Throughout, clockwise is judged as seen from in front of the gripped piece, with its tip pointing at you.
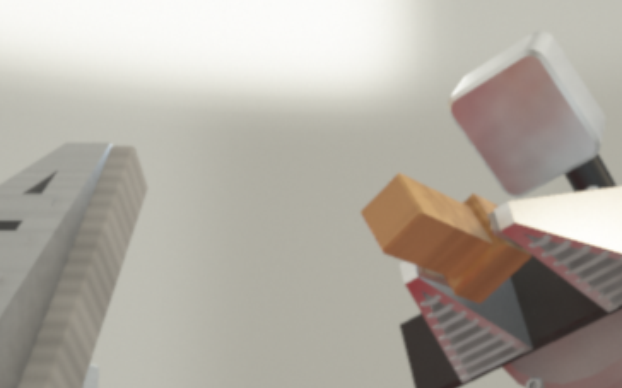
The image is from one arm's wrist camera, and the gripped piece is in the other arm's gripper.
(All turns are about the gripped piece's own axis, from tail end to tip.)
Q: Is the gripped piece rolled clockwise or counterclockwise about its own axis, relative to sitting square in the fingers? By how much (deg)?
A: Counterclockwise, 15.5 deg
